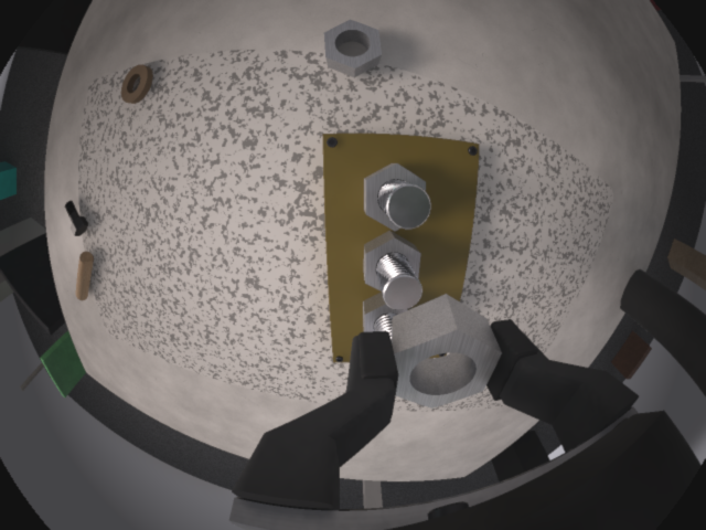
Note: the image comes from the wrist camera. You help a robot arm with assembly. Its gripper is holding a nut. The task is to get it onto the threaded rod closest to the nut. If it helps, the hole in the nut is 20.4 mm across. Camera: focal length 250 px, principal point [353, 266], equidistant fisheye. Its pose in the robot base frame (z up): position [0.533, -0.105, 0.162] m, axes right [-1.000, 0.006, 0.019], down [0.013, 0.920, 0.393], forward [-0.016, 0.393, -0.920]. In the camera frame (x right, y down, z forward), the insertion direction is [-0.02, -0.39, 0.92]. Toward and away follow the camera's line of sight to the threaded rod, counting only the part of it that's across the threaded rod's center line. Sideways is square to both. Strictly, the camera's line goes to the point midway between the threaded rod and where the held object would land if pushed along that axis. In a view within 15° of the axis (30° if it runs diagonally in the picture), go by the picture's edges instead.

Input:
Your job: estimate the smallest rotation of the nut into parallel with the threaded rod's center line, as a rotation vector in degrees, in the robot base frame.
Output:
[3, -9, 0]
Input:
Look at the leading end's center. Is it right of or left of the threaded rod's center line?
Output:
right
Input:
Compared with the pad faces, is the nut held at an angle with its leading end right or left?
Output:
right
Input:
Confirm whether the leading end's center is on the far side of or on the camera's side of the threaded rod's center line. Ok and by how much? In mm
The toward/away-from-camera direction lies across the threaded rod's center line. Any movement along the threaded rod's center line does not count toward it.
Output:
0.7 mm to the camera's side
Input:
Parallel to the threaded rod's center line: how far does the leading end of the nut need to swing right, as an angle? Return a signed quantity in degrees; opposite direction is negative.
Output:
-9
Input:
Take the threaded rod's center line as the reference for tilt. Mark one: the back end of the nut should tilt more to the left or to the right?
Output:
right
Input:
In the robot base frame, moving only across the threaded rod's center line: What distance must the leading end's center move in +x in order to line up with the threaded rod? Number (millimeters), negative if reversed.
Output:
4.5
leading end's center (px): [436, 338]
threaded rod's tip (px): [403, 293]
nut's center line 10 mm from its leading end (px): [440, 359]
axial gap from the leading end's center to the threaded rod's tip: 37.4 mm
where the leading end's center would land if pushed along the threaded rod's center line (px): [412, 288]
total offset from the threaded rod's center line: 5.4 mm
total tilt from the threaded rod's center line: 9°
